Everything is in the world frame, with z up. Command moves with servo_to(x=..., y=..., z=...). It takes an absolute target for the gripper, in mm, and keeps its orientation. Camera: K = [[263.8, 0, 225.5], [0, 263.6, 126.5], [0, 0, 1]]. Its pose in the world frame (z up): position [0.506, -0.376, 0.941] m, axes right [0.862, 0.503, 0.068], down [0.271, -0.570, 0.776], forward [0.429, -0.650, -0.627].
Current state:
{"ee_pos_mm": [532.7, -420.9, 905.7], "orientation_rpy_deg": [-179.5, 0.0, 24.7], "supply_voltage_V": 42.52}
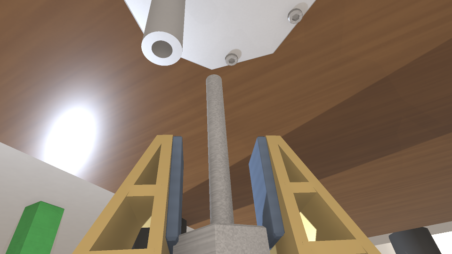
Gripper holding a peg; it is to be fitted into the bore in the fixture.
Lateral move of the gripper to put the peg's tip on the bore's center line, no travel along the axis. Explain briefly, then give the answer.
Now at [532.7, -420.9, 905.7]
Move by [-16.9, 1.1, 0.0]
x: 532.7 - 16.9 = 515.8
y: -420.9 + 1.1 = -419.8
z: 905.7 + 0.0 = 905.7
Answer: servo_to(x=515.8, y=-419.8, z=905.7)
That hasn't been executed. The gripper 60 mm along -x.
servo_to(x=472.7, y=-420.9, z=905.7)
